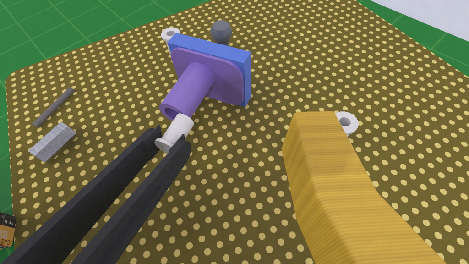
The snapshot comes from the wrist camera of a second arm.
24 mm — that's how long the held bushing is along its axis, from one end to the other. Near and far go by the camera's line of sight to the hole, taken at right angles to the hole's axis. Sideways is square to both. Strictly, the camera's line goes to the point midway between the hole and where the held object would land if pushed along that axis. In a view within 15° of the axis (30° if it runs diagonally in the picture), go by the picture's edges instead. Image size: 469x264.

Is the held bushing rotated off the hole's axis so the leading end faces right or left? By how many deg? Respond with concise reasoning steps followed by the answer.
Leading end at (185, 119)
20 mm back along its center line: (169, 144)
If it were straight, that would be at (169, 144)
The difference has a component of 0.0 px right
At about 1.64 px/mm, that's 0.0 / 1.64 = 0.0 mm
Its rear end leans asin(0.0 / 20) = 0° that way
Final answer: 0 degrees

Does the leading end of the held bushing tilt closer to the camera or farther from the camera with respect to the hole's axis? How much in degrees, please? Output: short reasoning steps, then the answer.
If it were straight, the held bushing would be seen about 65° from end-on
It's seen about 65° from end-on
Its rear end leans 65 - 65 = 0°
Final answer: 0 degrees

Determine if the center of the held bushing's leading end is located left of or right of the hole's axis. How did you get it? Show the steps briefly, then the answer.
Leading end at (185, 119), hole at (173, 114)
Gap along the axis ≈ 1.9 mm
Pushed straight in, it lands at (186, 117)
Its miss has a component of 12.8 px right
Scale that way ≈ 1.53 px/mm
Offset = 12.8 / 1.53 = 8.4 mm
Final answer: Right

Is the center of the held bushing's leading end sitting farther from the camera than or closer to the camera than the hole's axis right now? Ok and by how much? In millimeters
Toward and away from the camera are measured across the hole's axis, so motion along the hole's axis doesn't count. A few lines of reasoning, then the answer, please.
Leading end at (185, 119), hole at (173, 114)
Gap along the axis ≈ 1.9 mm
Pushed straight in, it lands at (186, 117)
Its miss has a component of 4.9 px closer to the camera
Scale that way ≈ 0.62 px/mm
Offset = 4.9 / 0.62 = 7.9 mm
Final answer: Closer, 7.9 mm
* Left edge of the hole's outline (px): (164, 109)
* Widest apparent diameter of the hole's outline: 20 px
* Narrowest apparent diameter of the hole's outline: 8 px
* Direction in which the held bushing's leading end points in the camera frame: [0.41, -0.79, 0.46]
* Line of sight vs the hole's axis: 66 degrees
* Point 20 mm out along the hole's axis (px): (157, 138)
